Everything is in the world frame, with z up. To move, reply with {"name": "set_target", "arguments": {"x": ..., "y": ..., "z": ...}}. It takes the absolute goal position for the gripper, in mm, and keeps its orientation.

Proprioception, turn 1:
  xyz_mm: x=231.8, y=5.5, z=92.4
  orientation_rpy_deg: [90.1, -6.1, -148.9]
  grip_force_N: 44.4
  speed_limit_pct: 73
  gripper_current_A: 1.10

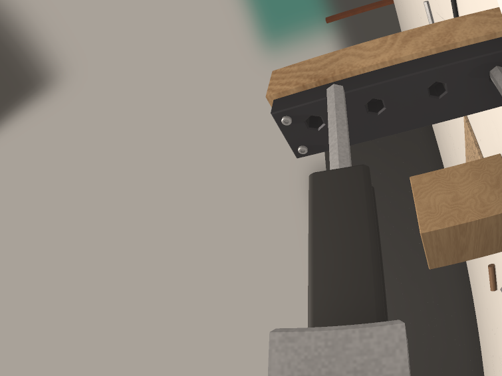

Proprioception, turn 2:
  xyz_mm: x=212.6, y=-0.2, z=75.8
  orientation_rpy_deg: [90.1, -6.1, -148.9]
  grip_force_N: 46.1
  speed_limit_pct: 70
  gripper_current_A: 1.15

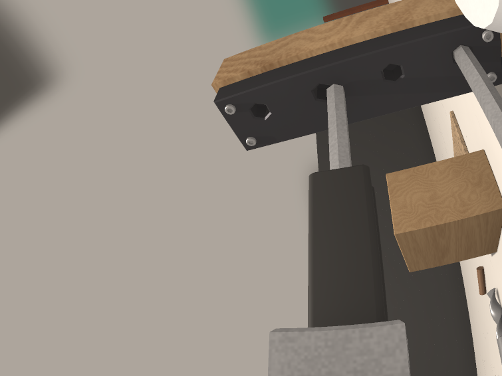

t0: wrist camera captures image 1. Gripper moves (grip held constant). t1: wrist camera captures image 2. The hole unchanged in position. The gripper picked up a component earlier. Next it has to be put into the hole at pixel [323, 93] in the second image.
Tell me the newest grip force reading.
46.1 N
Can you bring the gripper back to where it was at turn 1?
{"name": "set_target", "arguments": {"x": 231.8, "y": 5.5, "z": 92.4}}
